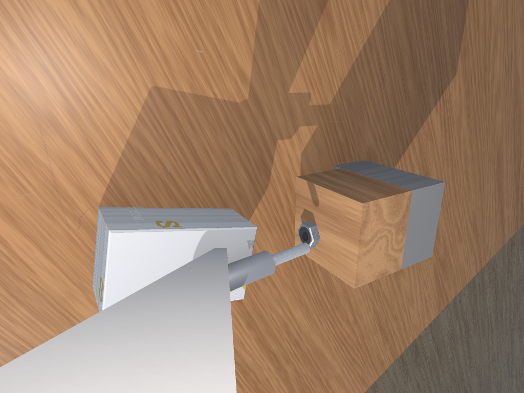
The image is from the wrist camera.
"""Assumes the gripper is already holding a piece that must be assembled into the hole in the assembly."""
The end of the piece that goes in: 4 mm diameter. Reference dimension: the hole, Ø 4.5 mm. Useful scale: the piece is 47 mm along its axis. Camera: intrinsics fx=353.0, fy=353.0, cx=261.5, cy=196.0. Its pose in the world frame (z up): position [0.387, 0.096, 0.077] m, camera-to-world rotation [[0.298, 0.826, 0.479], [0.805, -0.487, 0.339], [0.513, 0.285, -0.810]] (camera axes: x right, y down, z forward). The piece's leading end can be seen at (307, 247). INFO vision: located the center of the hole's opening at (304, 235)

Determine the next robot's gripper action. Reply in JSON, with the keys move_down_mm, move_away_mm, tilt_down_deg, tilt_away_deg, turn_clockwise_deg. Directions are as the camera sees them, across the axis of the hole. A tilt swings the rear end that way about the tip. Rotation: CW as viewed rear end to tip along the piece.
{"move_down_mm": -4.6, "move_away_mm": 8.7, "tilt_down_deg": -3, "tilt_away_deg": 1, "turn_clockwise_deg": 0}

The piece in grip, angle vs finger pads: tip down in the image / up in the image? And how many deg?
2.8° up

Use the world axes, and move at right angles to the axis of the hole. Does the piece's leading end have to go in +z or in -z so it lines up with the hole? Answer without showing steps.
-z

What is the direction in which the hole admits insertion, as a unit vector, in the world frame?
[0.34, 0.94, 0.00]

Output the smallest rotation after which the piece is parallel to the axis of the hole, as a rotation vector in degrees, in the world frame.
[2, -1, -2]

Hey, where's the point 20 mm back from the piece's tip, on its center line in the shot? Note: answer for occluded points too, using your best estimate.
(263, 264)

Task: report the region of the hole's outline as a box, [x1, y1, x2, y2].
[301, 230, 308, 241]

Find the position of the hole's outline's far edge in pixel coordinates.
(301, 236)

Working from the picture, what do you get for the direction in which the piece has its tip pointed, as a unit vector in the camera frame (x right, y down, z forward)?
[0.84, -0.23, 0.50]

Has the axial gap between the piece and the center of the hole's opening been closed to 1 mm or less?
No

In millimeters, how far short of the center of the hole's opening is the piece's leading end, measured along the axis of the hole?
6.1 mm

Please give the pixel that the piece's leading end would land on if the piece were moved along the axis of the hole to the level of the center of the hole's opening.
(320, 243)
